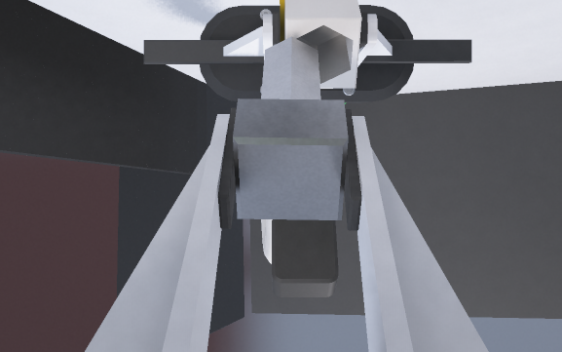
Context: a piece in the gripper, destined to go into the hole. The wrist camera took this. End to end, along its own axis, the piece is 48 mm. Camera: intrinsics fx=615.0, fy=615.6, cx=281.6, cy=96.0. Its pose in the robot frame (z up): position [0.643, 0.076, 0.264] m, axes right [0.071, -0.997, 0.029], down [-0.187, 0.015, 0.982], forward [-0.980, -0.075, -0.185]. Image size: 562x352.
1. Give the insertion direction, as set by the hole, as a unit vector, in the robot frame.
[-0.69, -0.06, -0.72]
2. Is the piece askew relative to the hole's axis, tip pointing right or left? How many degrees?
1 degree right
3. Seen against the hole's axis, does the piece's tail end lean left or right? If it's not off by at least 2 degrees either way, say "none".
none
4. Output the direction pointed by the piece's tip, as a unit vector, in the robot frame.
[-0.70, -0.09, -0.71]
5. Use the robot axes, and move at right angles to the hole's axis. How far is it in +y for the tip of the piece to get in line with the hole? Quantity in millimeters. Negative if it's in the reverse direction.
-8.5
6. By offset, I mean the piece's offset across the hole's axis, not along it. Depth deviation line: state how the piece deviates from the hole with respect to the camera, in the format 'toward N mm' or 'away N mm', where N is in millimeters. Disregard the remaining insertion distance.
toward 0.9 mm
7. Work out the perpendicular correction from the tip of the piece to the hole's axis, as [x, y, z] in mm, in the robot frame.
[0.5, -8.5, 0.3]
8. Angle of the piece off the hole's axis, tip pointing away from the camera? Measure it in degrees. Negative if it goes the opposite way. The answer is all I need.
+1
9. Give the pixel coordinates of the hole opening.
(322, 55)
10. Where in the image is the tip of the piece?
(291, 61)
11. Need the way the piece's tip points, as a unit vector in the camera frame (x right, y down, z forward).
[0.02, -0.57, 0.82]
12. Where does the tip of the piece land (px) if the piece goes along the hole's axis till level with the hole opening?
(291, 55)
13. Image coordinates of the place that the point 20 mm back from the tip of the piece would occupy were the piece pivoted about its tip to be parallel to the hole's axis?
(292, 105)
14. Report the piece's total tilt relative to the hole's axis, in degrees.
2
